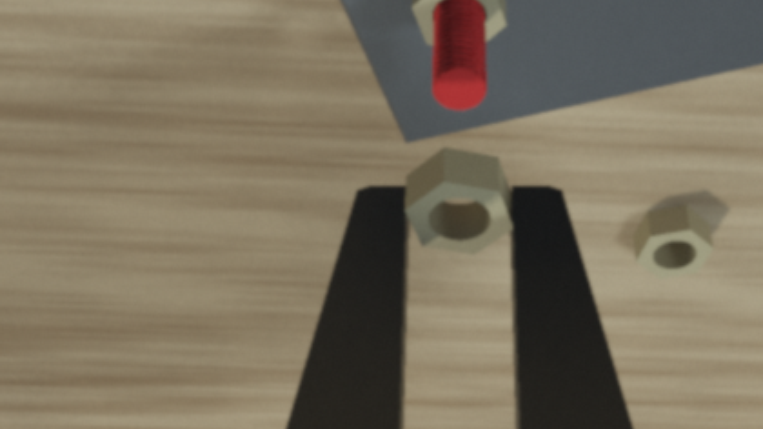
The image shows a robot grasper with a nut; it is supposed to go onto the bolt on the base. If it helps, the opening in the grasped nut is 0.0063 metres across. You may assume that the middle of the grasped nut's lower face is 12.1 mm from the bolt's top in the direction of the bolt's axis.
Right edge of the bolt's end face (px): [486, 90]
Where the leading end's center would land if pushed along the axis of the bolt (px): [459, 102]
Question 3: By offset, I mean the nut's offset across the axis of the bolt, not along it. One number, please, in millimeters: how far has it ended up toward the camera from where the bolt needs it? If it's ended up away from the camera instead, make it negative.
-2 mm
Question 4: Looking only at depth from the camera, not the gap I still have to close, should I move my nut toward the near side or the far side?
Toward the near side.
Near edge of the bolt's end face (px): [459, 70]
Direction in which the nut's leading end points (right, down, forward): [0.00, -0.77, 0.64]
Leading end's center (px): [459, 182]
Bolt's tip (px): [459, 90]
